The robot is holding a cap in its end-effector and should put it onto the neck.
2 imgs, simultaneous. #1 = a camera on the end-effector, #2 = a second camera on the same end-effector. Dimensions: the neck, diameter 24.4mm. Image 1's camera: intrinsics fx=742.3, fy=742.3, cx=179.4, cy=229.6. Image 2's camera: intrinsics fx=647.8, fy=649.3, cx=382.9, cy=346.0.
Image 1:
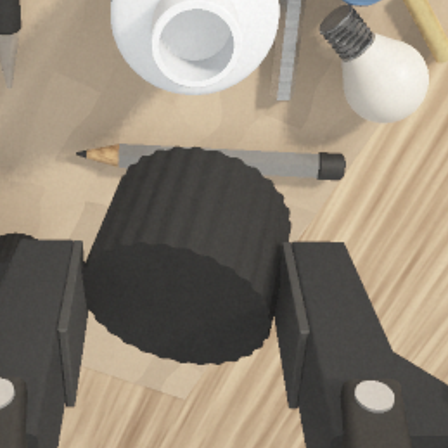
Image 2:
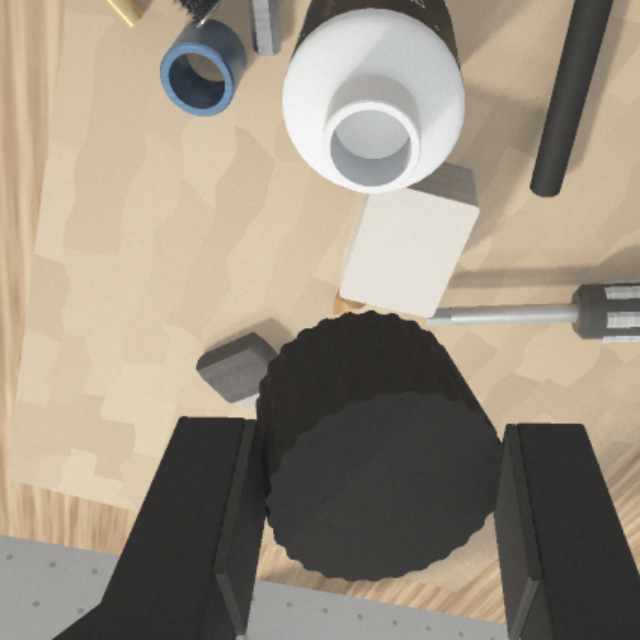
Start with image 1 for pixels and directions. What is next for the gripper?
Swing the cap's back end 15 degrees right and 12 degrees toward the camera, pivoting on its leading end. Move the cap 0.6 mm right and 0.8 mm away from the camera. Then slide it straight on.
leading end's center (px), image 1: (202, 214)
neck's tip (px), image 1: (196, 46)
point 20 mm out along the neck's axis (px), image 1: (198, 76)
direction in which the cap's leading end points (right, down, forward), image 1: [0.24, -0.73, 0.64]
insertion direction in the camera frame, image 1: [0.00, -0.58, 0.82]
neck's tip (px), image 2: (370, 149)
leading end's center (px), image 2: (358, 401)
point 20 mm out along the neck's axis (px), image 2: (368, 192)
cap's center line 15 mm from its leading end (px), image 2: (380, 464)
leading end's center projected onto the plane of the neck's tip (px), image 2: (373, 152)
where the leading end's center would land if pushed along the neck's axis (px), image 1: (193, 43)
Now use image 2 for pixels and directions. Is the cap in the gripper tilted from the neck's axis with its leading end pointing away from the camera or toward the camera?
away
